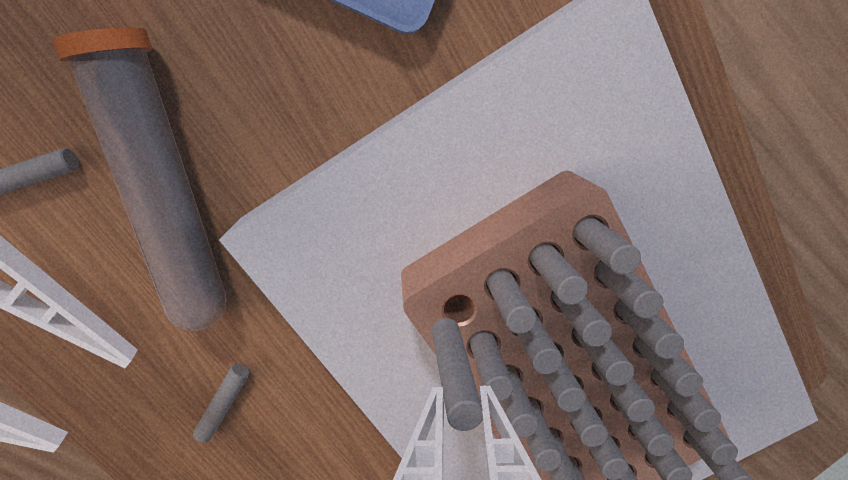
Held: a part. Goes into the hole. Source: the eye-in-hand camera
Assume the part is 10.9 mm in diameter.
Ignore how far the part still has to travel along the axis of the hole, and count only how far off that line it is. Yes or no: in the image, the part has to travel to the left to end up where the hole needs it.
No
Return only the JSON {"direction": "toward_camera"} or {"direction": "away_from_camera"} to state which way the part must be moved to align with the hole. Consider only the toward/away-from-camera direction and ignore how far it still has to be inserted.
{"direction": "toward_camera"}
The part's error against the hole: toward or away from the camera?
Away
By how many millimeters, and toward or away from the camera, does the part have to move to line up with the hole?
1.1 mm toward the camera.
